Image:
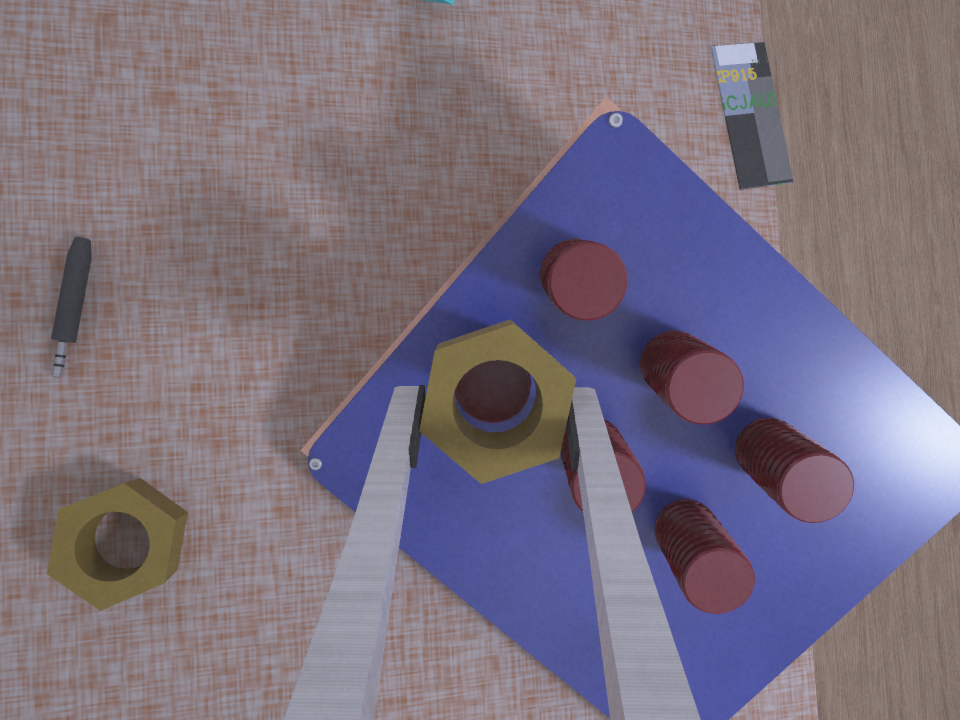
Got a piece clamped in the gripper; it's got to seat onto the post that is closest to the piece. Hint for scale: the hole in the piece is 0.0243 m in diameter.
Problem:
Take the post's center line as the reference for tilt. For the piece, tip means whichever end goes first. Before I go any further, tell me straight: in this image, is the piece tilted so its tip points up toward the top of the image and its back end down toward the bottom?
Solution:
No
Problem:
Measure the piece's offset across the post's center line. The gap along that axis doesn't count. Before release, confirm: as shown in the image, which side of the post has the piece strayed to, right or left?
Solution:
Right
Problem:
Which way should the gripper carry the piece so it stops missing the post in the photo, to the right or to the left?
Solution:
It should carry it to the left.
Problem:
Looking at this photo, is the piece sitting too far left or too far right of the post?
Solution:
It's sitting too far right.
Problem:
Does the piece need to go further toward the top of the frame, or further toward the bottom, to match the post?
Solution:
Further toward the top
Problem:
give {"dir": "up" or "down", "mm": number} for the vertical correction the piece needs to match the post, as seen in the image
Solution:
{"dir": "up", "mm": 0.7}
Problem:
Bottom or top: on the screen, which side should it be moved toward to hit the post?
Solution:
top
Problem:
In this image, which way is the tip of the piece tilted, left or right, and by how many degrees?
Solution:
Left, 2 degrees
